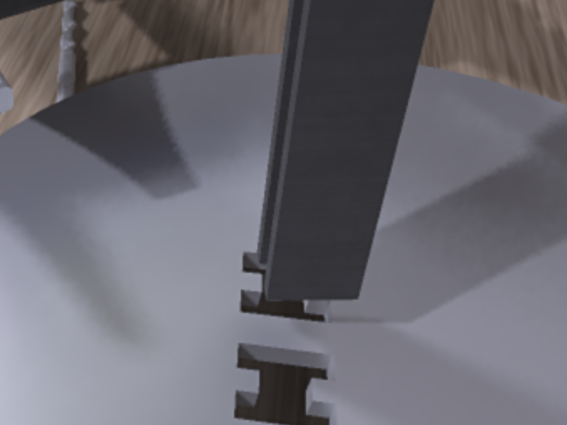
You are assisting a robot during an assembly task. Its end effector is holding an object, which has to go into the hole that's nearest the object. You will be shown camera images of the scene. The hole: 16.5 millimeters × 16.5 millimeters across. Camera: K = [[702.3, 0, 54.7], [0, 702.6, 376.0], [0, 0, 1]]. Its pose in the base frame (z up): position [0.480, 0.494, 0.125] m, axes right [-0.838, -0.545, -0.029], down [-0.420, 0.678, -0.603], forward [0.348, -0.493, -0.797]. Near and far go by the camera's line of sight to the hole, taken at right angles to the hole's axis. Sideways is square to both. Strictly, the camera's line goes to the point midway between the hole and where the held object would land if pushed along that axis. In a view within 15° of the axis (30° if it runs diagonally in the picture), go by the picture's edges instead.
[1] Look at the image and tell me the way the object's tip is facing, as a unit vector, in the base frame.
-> [-0.15, 0.12, -0.98]

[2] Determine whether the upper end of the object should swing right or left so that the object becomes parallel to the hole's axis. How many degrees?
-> Right, 7°

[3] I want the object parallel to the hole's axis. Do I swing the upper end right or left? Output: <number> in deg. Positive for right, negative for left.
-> 7

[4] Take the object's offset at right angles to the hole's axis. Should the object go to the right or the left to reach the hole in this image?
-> The left

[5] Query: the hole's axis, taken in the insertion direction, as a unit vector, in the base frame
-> [0.00, 0.00, -1.00]

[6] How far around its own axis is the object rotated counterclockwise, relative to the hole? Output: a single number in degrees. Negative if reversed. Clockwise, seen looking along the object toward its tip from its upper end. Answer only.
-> 6

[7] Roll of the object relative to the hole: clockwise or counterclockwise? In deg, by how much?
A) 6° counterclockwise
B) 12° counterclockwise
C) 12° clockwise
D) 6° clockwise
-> A

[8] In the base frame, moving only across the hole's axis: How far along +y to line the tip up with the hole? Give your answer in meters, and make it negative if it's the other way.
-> -0.0072

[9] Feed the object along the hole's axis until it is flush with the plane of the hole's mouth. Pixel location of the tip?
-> (290, 317)

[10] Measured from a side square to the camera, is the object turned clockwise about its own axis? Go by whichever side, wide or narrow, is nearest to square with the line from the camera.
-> No

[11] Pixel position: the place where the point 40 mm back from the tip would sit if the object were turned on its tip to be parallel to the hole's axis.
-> (384, 53)

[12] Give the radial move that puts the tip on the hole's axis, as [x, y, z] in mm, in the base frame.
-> [3.8, -7.2, 0.0]

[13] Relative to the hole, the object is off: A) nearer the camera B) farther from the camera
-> A

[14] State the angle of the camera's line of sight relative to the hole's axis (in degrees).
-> 47°

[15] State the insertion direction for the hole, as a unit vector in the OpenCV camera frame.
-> [0.03, 0.60, 0.80]

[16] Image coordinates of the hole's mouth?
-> (285, 285)

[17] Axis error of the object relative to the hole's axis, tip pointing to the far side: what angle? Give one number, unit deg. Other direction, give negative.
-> -8

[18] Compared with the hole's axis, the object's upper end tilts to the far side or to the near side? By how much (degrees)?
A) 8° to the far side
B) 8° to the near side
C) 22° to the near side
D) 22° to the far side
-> A

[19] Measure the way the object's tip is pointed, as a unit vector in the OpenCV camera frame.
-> [0.08, 0.74, 0.67]
